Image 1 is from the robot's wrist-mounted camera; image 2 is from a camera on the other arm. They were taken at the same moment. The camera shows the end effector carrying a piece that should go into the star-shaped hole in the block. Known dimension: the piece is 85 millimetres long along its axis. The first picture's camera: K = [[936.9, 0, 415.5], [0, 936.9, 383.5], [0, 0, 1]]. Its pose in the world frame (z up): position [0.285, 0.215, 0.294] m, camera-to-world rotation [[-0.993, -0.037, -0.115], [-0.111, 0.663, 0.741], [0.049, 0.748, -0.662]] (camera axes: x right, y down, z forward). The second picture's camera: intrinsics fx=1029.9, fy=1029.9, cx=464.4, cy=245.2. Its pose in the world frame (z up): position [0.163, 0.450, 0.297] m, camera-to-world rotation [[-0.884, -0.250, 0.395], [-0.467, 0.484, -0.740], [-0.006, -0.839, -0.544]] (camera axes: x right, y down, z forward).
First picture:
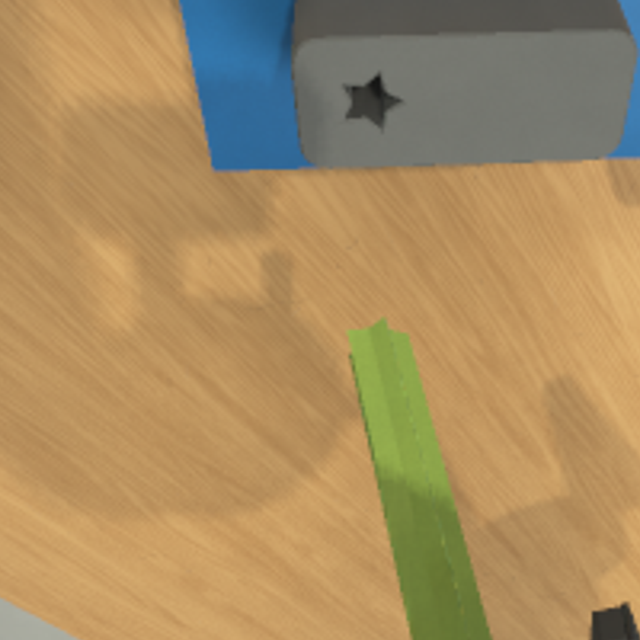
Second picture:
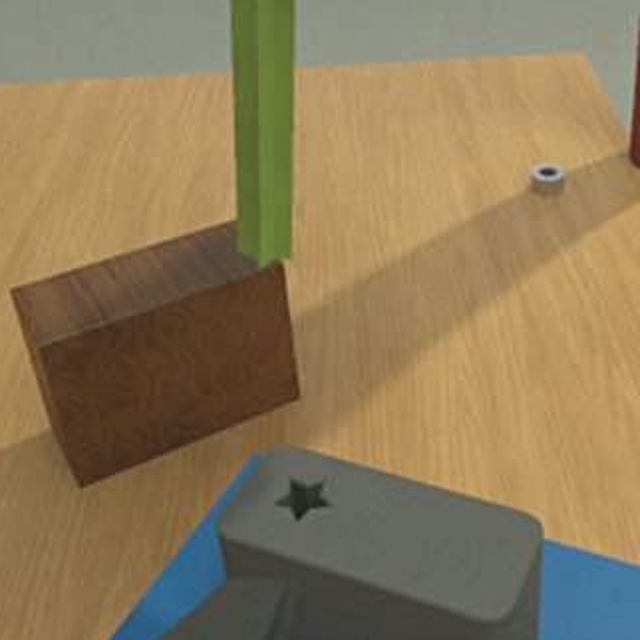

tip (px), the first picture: [374, 339]
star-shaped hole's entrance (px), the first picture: [370, 103]
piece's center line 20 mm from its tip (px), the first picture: [399, 440]
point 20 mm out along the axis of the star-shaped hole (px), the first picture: [371, 160]
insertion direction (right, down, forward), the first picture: [-0.05, -0.75, 0.66]
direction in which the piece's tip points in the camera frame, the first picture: [-0.21, -0.78, 0.59]
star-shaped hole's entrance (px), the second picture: [302, 497]
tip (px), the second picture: [266, 250]
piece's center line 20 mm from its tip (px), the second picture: [266, 166]
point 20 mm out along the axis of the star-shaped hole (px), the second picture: [294, 432]
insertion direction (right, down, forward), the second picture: [0.01, 0.84, 0.54]
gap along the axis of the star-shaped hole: 0.0677 m
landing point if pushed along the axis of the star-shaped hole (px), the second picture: [299, 498]
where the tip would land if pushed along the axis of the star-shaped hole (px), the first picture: [368, 106]
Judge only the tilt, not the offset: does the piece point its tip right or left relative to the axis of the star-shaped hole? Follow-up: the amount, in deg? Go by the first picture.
9° left
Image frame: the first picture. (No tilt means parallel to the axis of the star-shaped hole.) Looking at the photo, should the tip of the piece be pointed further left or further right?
It should be pointed further right.
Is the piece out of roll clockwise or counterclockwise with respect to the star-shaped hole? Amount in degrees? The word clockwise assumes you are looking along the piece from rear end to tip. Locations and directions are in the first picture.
0°
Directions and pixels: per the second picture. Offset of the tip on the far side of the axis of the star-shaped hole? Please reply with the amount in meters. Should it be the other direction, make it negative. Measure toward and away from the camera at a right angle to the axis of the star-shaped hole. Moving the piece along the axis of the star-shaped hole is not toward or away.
-0.0004
